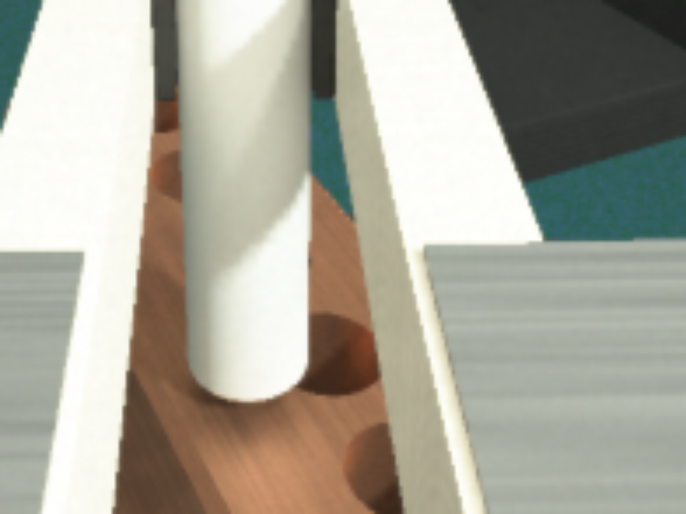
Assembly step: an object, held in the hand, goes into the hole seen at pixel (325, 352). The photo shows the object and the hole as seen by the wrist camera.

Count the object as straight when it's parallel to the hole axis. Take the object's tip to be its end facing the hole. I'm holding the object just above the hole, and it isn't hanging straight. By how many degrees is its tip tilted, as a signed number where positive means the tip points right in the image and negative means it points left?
5°

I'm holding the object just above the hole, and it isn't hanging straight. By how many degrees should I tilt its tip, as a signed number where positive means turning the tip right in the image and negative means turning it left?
-5°

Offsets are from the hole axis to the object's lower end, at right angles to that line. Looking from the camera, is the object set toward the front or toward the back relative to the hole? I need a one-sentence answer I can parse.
It is set toward the front.

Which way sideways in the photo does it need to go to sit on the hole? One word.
right

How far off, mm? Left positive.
9.4 mm

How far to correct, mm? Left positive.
-9.4 mm
